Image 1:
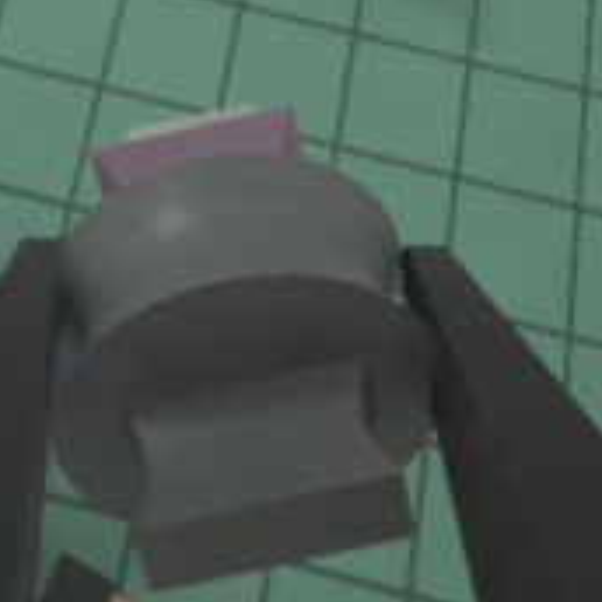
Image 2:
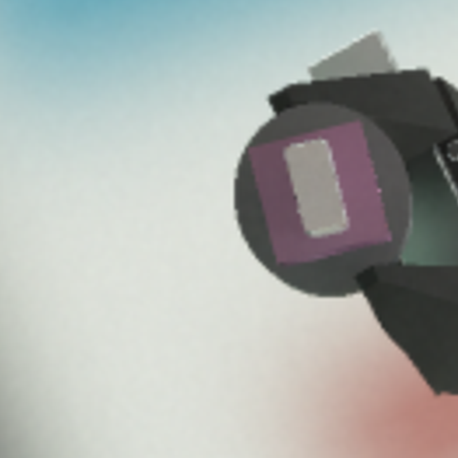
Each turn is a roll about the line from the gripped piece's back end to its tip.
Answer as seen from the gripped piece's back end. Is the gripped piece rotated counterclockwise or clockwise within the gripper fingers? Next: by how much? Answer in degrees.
counterclockwise, 11.9°
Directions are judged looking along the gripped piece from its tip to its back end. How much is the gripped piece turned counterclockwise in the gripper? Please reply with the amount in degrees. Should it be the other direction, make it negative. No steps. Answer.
-11.9
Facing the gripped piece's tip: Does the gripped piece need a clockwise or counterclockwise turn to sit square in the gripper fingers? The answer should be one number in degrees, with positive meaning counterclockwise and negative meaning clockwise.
11.9
